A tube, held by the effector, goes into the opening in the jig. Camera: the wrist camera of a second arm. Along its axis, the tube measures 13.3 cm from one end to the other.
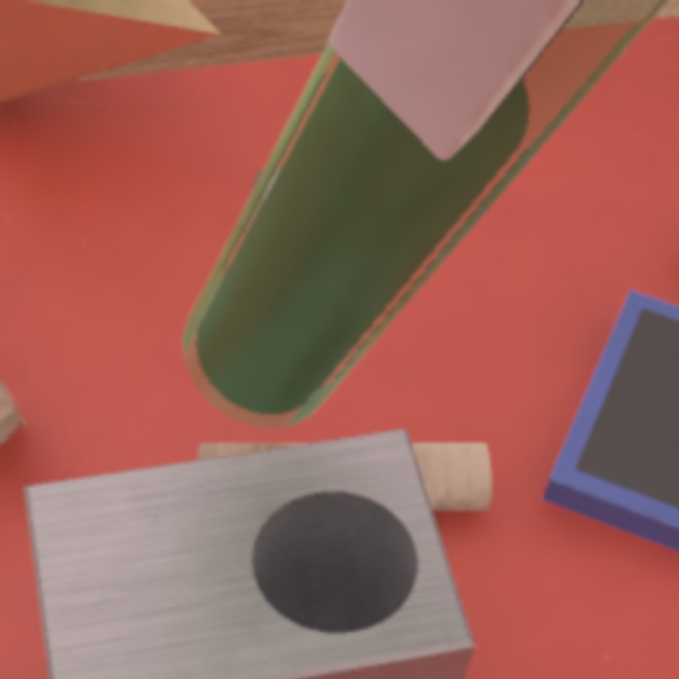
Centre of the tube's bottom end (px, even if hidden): (259, 355)
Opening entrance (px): (335, 560)
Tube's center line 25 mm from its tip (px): (306, 285)
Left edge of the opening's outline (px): (251, 556)
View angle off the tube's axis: 30°
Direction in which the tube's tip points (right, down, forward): [-0.35, 0.22, 0.91]
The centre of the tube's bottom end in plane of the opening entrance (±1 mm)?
No
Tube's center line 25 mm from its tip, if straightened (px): (258, 245)
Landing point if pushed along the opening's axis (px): (259, 436)
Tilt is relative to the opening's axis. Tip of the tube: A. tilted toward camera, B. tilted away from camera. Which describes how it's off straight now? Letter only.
B
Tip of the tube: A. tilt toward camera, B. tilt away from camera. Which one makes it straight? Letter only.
A
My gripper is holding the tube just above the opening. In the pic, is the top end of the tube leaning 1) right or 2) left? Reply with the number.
1
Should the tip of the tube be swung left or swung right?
It should be swung right.
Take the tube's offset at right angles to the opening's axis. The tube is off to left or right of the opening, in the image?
Left
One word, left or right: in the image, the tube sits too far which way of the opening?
left
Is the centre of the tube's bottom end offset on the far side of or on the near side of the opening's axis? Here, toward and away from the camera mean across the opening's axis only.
Far side
